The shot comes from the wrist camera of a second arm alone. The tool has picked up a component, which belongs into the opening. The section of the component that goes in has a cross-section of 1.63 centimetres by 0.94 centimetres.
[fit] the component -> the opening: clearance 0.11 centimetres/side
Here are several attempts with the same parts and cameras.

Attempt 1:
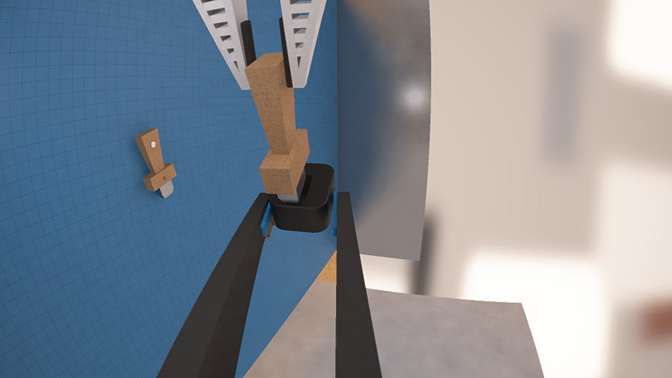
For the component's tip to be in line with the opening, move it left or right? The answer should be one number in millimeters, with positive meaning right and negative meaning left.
2.7
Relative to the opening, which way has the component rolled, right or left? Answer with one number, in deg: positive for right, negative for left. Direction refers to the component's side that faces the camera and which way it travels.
0
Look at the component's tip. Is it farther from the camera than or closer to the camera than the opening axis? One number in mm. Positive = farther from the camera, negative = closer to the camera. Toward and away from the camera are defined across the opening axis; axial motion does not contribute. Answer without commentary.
-6.5
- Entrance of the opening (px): [298, 186]

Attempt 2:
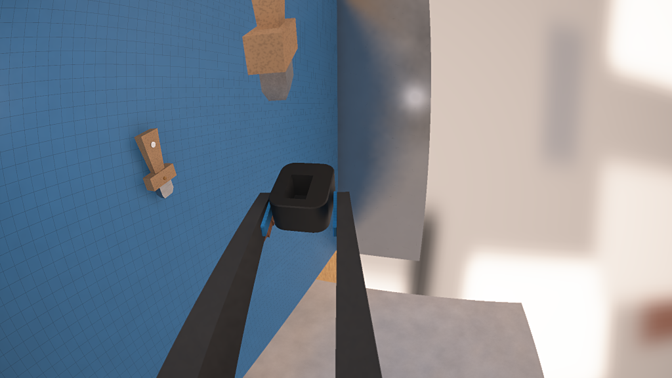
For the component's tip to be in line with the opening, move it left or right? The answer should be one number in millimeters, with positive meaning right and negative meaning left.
2.1
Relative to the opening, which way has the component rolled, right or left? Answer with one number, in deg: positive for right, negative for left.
7
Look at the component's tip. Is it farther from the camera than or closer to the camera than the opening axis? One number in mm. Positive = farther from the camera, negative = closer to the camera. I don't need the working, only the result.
-7.3
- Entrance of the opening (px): [298, 186]

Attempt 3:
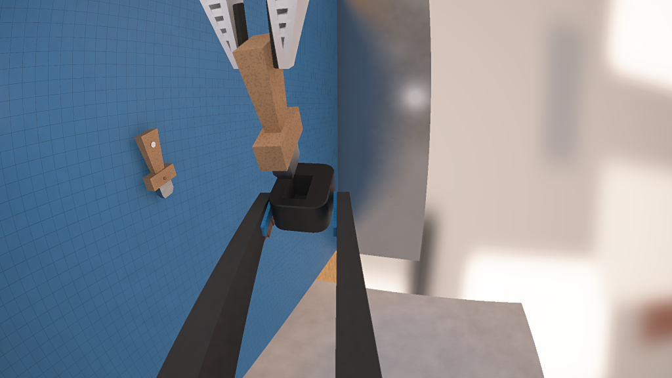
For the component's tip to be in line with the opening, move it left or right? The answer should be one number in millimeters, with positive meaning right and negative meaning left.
3.4
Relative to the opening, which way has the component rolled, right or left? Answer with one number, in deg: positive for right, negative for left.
0
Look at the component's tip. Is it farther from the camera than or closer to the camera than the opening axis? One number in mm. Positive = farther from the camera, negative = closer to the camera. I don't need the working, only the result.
3.7
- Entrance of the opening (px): [298, 186]

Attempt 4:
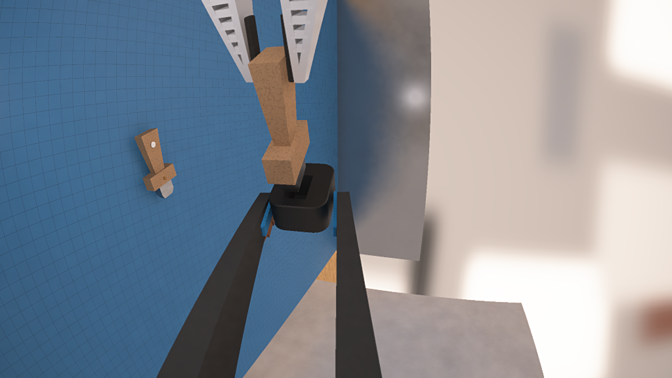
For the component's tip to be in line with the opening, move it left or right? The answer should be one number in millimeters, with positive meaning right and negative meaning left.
1.7
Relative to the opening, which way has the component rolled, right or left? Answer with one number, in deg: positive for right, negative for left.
0
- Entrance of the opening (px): [298, 186]
